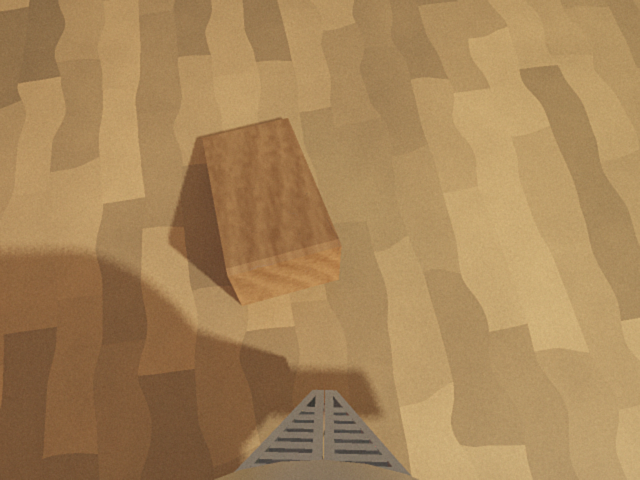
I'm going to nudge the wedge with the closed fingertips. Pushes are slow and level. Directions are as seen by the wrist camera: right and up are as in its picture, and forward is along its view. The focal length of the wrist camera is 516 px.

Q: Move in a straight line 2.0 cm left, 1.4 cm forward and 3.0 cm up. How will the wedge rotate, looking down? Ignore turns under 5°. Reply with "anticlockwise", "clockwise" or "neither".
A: clockwise

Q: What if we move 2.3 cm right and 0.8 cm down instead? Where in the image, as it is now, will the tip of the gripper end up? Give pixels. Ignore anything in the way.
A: (423, 433)

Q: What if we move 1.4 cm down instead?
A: (324, 459)

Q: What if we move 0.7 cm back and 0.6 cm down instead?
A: (322, 436)

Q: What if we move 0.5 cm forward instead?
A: (324, 394)
